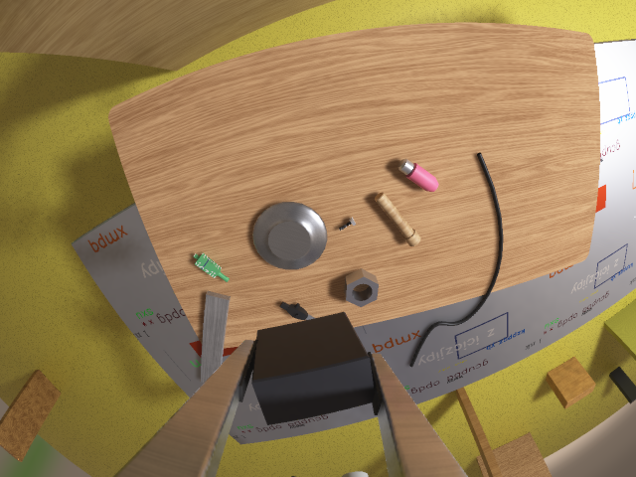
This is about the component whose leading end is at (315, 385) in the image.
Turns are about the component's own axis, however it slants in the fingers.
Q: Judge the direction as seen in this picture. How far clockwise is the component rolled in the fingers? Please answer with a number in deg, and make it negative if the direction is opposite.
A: -8
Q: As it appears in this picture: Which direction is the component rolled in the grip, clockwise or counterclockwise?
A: Counterclockwise
